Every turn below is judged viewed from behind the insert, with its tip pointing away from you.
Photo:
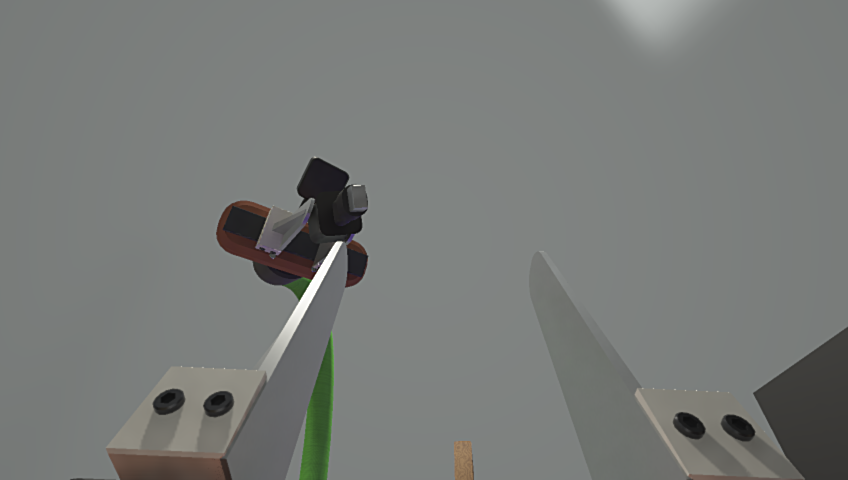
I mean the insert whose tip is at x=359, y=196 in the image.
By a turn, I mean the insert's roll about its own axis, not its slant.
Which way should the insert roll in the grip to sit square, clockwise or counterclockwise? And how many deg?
26° counterclockwise
